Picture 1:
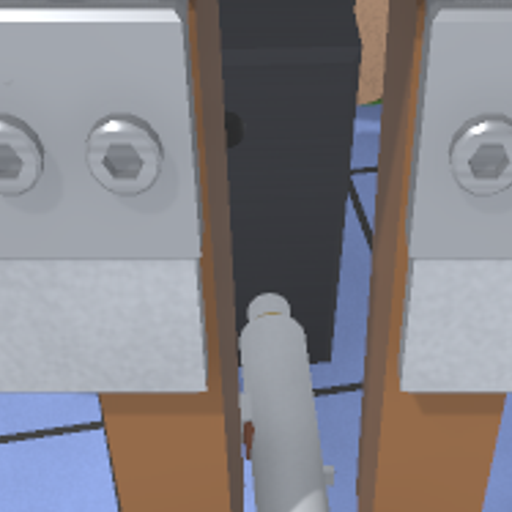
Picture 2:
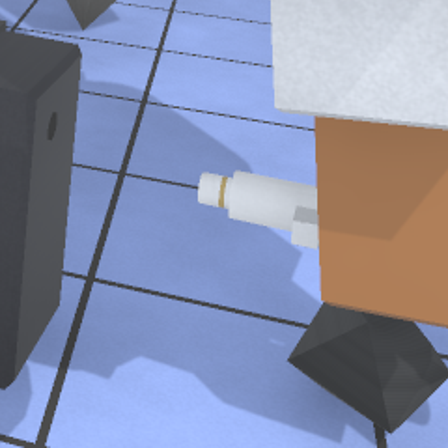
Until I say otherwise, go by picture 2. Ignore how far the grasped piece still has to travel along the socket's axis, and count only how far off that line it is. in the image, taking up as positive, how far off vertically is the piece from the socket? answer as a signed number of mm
-4.7 mm
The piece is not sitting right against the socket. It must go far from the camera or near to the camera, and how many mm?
Near to the camera, by 6.2 mm.
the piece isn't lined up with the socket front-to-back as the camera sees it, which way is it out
back, away from the camera
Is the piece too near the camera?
No
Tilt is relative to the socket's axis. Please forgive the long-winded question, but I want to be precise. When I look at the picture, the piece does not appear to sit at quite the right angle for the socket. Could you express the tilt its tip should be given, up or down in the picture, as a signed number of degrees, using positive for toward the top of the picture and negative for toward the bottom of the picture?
+2°
